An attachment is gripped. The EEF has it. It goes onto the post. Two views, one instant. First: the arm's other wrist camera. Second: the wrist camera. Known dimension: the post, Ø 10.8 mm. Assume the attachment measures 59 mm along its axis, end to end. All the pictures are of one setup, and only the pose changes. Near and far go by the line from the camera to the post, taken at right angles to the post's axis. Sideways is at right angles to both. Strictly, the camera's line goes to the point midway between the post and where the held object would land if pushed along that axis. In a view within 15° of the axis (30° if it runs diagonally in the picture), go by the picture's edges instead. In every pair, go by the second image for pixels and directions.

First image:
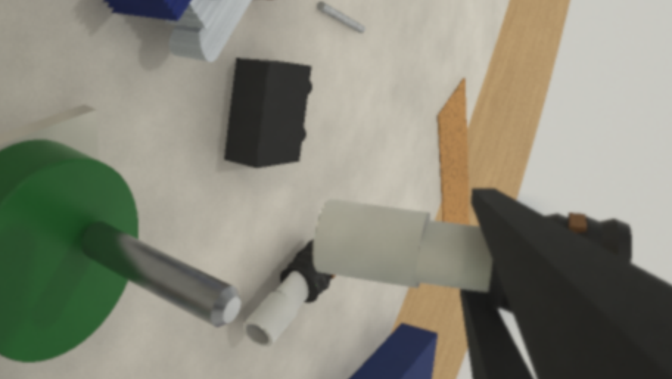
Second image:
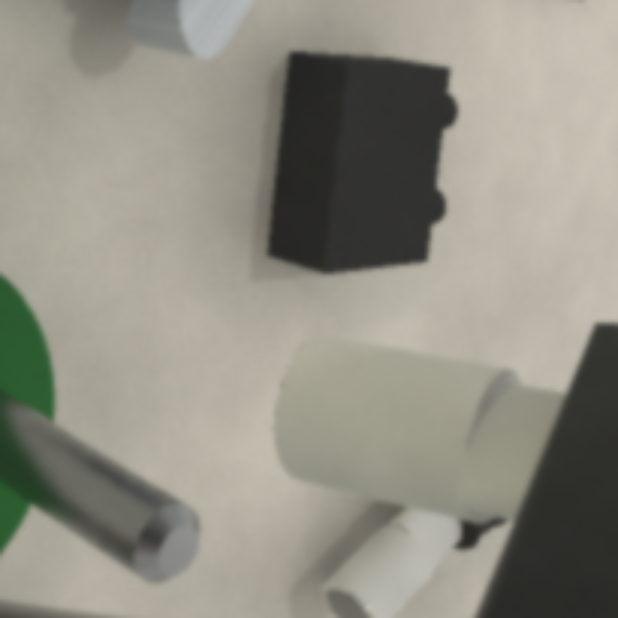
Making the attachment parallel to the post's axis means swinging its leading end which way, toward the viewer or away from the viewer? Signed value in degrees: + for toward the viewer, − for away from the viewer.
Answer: -6
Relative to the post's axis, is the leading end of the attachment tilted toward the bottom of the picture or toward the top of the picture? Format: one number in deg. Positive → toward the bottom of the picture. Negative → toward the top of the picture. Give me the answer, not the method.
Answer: 12
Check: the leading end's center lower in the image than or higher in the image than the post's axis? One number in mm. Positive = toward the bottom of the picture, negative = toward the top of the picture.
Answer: -21
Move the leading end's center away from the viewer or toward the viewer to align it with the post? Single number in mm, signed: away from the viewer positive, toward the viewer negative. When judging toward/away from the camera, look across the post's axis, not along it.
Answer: 20
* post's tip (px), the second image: (179,550)

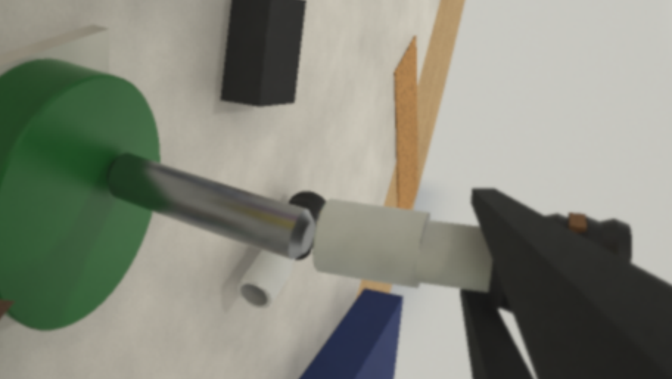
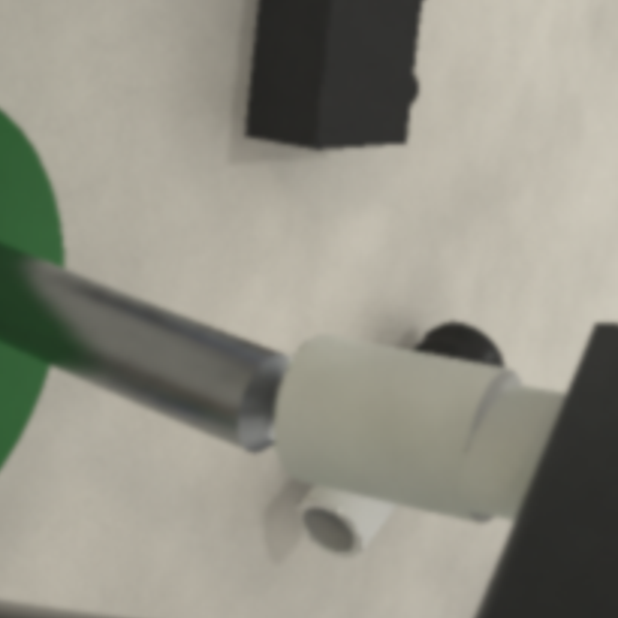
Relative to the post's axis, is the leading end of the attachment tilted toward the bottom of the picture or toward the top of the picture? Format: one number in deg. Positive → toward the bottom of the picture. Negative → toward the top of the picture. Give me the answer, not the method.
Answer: 7
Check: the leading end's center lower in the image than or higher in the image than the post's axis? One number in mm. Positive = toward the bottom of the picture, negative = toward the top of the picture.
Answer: -1
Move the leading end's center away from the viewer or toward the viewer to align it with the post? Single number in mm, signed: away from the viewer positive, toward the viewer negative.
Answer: 1
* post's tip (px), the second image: (284,409)

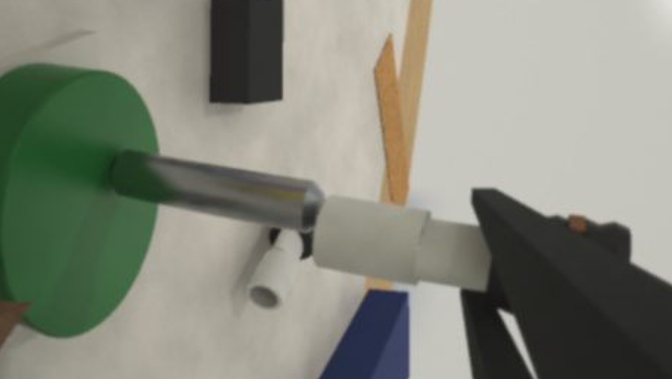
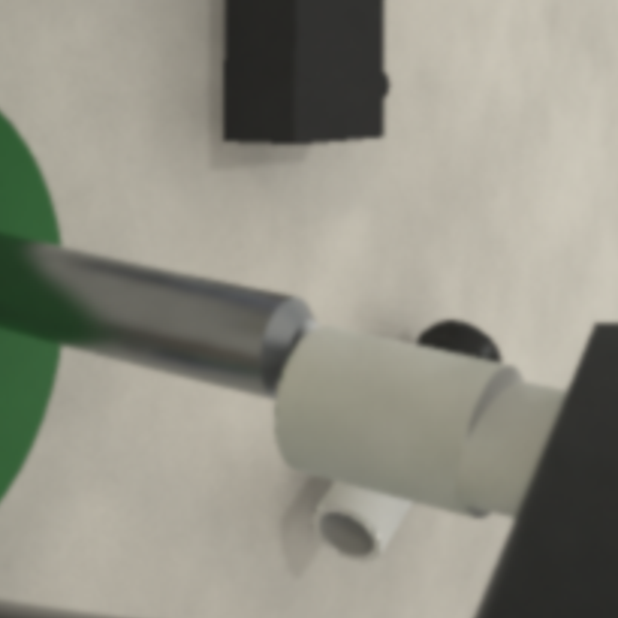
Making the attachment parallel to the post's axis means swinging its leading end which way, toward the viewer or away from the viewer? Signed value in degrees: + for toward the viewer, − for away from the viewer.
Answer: 0
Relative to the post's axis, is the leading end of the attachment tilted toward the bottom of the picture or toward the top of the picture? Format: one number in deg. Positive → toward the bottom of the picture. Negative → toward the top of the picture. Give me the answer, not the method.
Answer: -1
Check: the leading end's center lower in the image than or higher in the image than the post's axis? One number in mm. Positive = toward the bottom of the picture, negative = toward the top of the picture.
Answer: 4
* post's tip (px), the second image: (305,352)
